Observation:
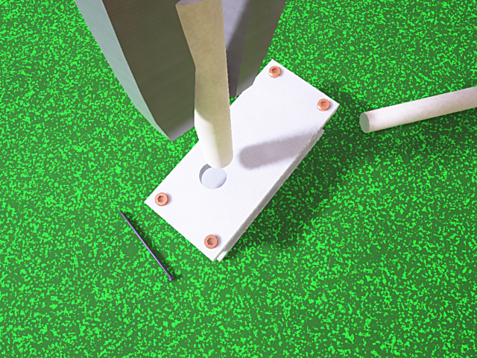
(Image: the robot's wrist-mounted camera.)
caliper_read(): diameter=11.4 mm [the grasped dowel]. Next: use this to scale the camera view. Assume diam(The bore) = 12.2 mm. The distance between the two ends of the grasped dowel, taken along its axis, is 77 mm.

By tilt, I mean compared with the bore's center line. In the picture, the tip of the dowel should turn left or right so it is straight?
right
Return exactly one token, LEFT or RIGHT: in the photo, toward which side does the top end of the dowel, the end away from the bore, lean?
RIGHT
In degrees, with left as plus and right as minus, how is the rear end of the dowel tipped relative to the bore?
-2°
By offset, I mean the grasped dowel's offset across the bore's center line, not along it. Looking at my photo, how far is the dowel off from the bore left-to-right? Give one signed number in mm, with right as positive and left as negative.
+5.2 mm
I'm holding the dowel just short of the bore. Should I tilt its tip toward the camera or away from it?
Away from the camera.
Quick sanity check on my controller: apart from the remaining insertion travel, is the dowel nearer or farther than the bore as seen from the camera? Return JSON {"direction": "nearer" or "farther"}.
{"direction": "farther"}
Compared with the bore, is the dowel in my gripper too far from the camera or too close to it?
It's too far from the camera.
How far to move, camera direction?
3.7 mm toward the camera.
